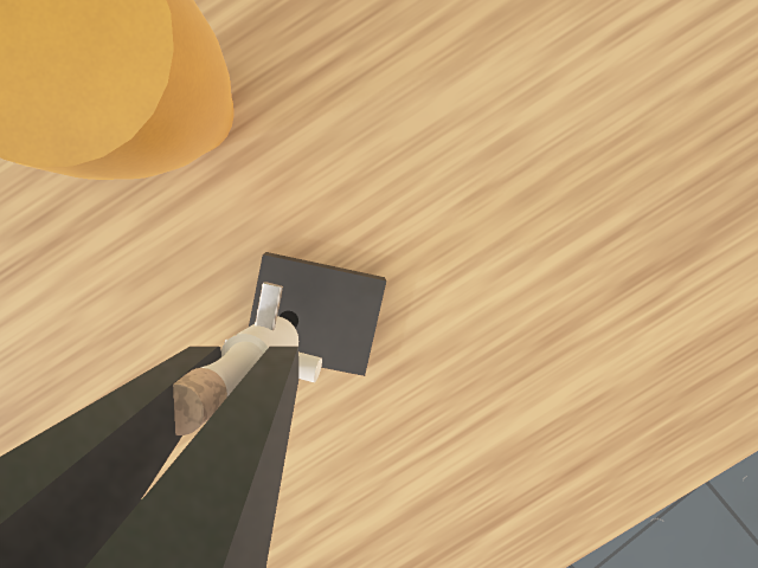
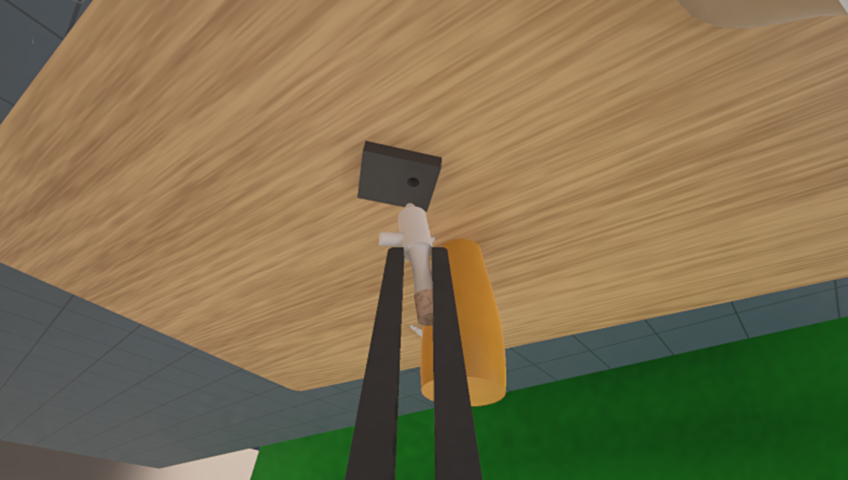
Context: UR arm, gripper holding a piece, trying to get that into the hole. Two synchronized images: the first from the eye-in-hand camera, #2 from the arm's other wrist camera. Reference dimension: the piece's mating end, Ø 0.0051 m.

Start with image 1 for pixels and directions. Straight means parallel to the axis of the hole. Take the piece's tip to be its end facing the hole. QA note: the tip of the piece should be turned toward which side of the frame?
Left
